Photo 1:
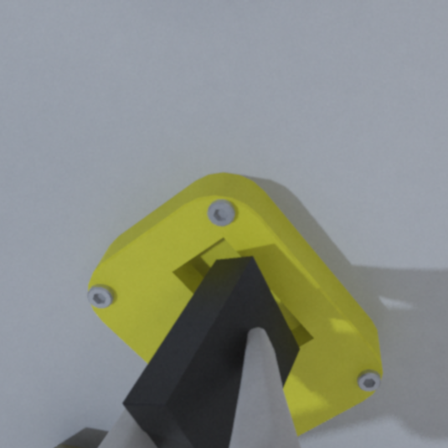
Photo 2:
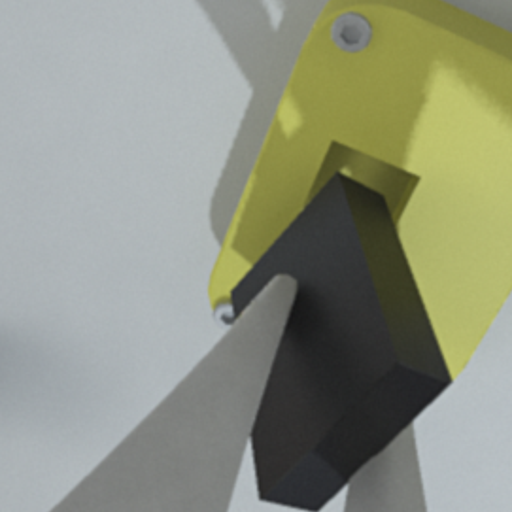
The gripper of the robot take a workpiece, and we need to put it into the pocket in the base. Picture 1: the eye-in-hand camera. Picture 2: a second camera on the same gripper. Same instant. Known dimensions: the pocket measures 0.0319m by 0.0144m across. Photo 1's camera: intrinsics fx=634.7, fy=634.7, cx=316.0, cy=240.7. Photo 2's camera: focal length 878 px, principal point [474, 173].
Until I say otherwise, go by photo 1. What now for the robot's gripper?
Tilt the workpiece's tail end 14.5° to the right and 14.7° toward the viewer, pivoting on its leading end. Twist it 17.0° anticlockwise, as seen from its tail end. Shift the workpiece 0.0031 m to the left and 0.0034 m away from the viewer. Then slide it straight in.
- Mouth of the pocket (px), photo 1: [245, 306]
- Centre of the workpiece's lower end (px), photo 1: [260, 305]
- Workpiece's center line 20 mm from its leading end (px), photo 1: [221, 377]
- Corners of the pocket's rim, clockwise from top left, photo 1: [171, 271], [223, 237], [314, 338], [264, 367]
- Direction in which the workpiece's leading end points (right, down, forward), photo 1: [0.30, -0.61, 0.73]
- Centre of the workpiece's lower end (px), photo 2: [305, 242]
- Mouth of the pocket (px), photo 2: [338, 240]
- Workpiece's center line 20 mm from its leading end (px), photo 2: [329, 338]
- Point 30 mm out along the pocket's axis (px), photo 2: [304, 368]
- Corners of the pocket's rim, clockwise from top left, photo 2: [332, 139], [421, 176], [343, 329], [261, 298]
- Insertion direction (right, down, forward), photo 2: [0.01, -0.47, 0.88]
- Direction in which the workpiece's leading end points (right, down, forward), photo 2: [-0.30, -0.59, 0.75]
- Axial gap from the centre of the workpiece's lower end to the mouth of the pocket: 0.0037 m
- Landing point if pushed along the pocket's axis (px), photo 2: [310, 229]
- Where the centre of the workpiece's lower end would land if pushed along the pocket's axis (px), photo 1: [261, 295]

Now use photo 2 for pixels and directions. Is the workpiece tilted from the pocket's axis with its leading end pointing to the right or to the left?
Left

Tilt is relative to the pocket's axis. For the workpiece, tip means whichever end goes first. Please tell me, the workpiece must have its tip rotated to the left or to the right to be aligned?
To the right.

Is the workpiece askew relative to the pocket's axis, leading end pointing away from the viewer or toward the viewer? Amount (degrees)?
3.6° toward

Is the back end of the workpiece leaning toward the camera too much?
No
